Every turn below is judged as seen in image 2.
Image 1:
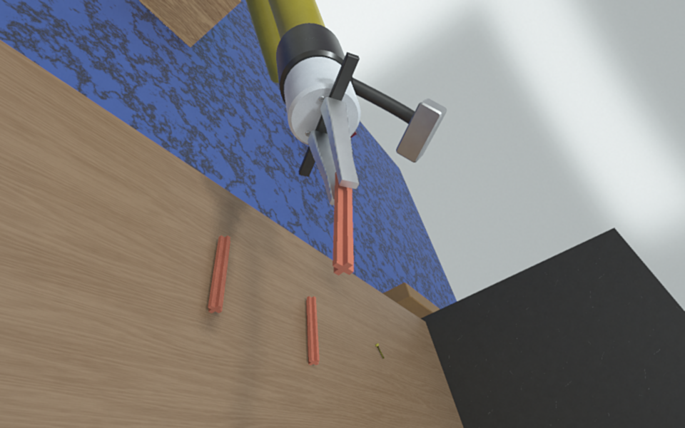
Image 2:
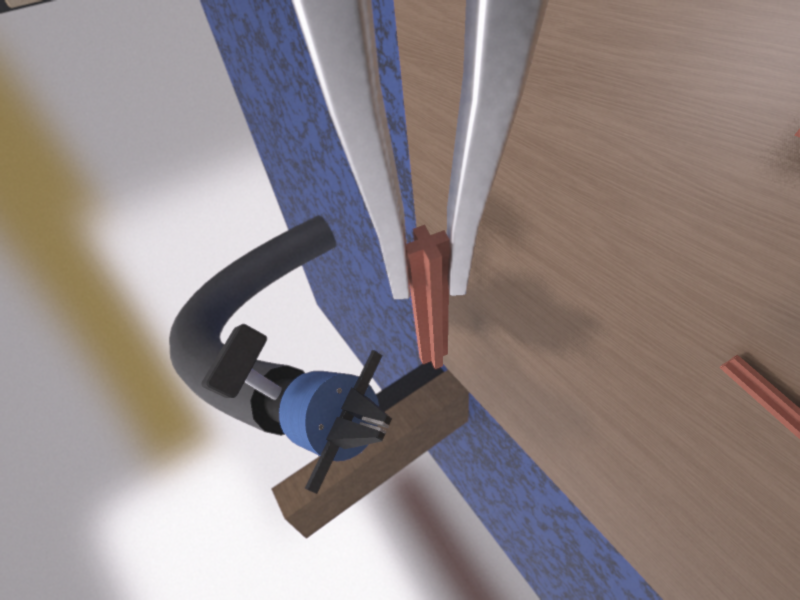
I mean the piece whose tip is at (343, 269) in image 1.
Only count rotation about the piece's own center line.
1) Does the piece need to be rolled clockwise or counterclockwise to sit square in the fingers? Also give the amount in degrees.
18.4° clockwise
